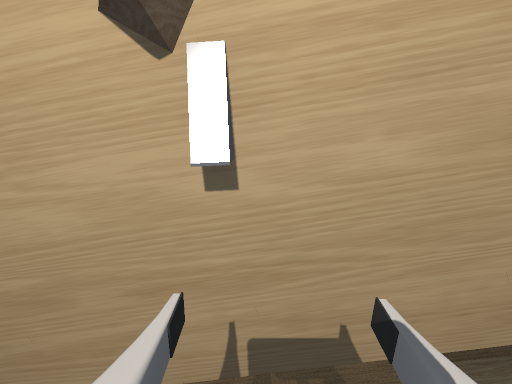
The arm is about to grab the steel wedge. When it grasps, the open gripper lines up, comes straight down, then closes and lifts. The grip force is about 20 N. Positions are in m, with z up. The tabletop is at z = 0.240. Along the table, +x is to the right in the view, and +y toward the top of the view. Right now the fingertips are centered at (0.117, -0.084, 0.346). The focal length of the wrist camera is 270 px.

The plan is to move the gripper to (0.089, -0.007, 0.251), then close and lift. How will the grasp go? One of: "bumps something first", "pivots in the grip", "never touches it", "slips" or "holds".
holds

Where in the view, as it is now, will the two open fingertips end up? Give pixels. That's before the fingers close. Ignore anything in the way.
(170, 111) and (288, 114)
